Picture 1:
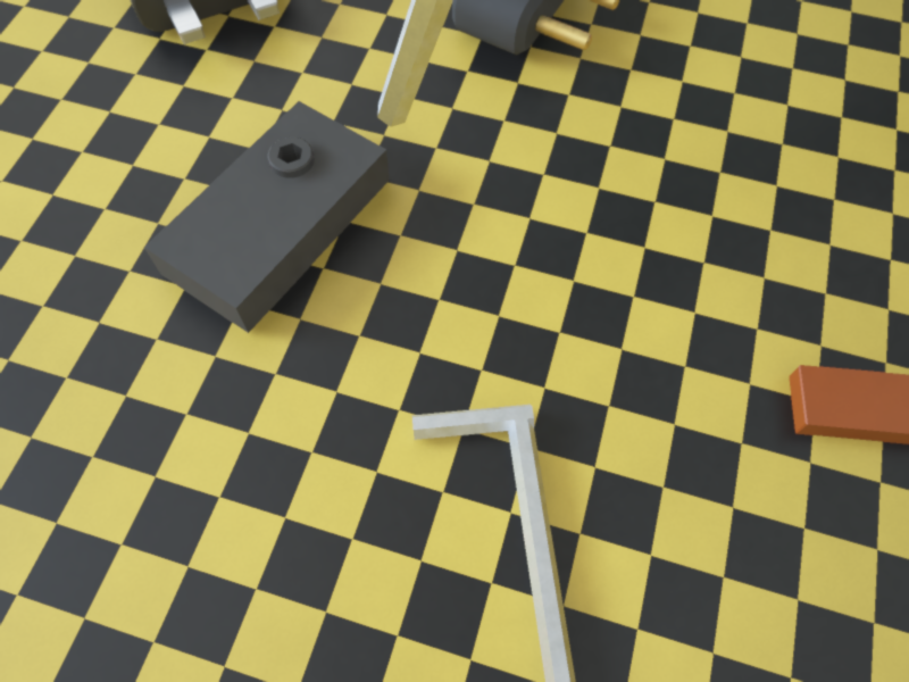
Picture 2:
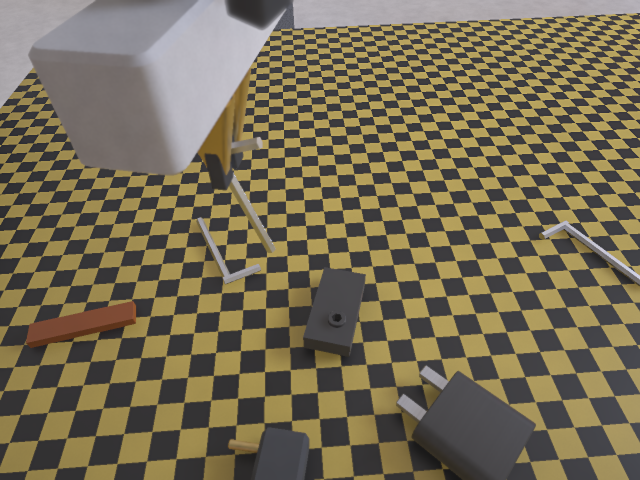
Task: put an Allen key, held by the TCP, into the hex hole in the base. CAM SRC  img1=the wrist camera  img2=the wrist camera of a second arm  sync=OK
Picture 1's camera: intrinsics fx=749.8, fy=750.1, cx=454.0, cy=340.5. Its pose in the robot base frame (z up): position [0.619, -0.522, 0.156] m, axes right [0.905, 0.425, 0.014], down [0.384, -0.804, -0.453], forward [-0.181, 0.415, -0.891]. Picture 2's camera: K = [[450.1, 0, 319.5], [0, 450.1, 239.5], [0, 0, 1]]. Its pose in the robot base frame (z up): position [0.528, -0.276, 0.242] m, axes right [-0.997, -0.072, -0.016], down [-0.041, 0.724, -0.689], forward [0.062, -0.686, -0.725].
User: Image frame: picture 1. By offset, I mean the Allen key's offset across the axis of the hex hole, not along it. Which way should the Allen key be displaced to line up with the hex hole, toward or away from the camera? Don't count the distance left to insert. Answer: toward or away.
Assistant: away
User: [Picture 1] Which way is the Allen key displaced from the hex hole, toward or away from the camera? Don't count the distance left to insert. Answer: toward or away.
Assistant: toward
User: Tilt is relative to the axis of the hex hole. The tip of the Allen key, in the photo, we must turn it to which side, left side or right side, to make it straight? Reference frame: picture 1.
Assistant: right
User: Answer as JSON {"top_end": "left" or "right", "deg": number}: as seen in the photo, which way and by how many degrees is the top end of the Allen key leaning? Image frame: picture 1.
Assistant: {"top_end": "right", "deg": 13}
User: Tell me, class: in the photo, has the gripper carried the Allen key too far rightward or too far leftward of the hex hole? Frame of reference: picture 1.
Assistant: It has carried it too far rightward.
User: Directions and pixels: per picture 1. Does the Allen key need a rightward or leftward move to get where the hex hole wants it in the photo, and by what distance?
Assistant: Leftward, 22 mm
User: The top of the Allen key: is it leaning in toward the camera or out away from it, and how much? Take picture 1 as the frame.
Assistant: In toward the camera, 13 degrees
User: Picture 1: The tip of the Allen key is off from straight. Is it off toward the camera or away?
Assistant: away
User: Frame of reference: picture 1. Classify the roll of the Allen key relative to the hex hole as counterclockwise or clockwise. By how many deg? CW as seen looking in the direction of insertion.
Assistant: Counterclockwise, 3°
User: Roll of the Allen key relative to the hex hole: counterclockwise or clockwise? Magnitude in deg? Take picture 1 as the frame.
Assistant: Counterclockwise, 3°
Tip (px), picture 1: (391, 114)
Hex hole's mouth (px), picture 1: (290, 153)
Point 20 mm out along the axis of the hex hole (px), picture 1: (273, 91)
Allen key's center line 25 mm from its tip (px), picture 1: (425, 17)
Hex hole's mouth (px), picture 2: (336, 317)
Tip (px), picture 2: (271, 250)
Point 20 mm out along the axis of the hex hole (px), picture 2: (337, 297)
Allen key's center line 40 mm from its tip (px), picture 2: (240, 195)
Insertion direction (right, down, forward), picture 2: [0.02, 0.69, 0.73]
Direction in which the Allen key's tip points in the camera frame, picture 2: [0.32, 0.70, 0.64]
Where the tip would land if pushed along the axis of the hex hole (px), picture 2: (277, 296)
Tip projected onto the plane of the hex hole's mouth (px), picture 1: (403, 251)
